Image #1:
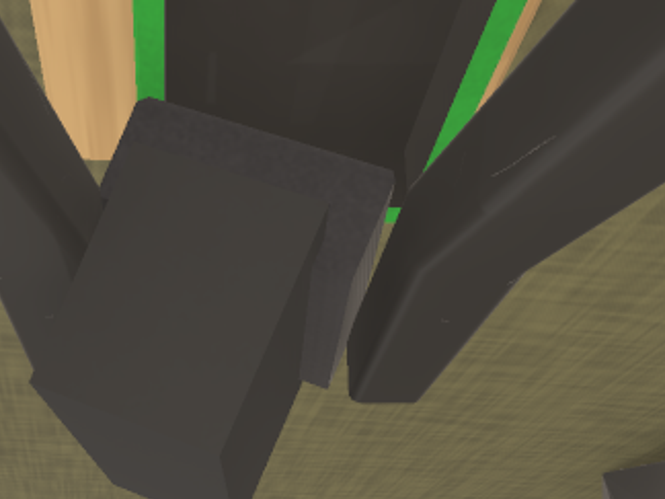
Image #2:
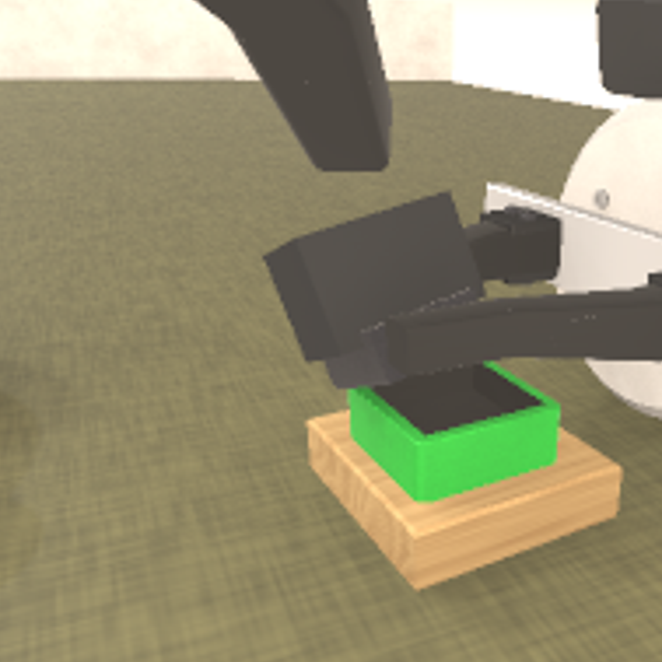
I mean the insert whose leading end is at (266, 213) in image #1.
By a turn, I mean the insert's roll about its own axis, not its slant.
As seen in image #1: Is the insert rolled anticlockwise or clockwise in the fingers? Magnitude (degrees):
anticlockwise, 8°
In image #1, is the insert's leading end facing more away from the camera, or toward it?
away
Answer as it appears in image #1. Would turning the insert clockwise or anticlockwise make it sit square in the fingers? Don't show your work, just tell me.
clockwise
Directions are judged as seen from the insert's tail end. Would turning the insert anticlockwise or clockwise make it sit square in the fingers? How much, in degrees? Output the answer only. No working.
clockwise, 8°
